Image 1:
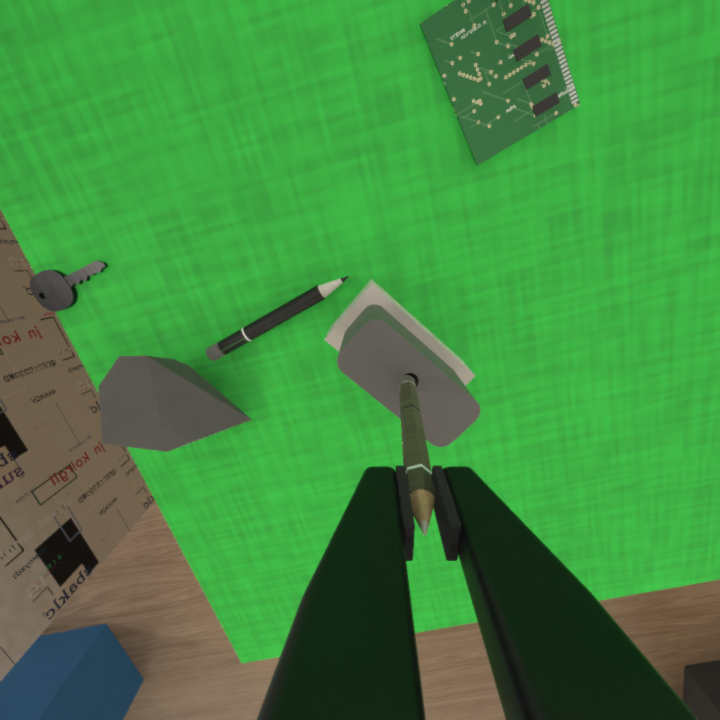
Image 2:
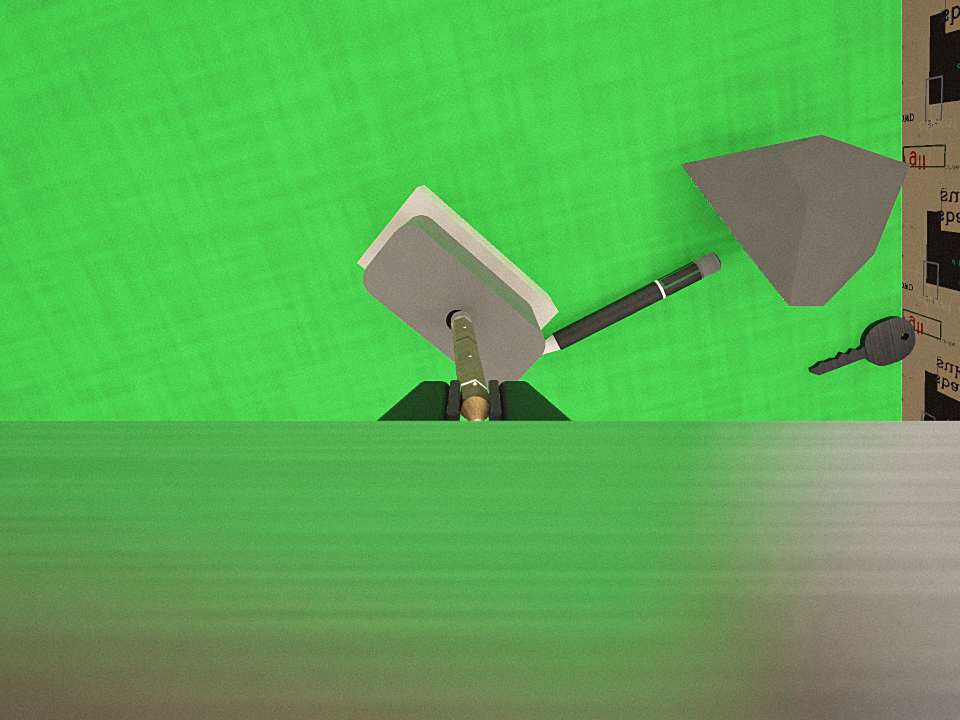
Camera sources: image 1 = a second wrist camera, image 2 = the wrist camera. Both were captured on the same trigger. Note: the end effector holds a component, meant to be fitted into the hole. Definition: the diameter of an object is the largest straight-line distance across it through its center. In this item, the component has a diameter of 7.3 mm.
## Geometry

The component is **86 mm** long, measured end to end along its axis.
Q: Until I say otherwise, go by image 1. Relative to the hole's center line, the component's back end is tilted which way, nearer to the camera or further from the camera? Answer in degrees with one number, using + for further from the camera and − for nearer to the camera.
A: -1
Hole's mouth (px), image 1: [409, 381]
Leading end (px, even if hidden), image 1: [406, 382]
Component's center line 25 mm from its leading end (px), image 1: [409, 406]
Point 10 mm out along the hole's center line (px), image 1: [412, 390]
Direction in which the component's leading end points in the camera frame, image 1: [0.06, -0.31, 0.95]
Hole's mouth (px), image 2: [457, 320]
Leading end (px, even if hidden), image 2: [461, 320]
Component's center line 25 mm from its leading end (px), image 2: [464, 341]
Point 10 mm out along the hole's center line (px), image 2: [456, 328]
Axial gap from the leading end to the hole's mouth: 0.3 mm
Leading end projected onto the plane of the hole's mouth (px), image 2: [461, 320]
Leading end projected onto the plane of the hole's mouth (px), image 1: [406, 381]
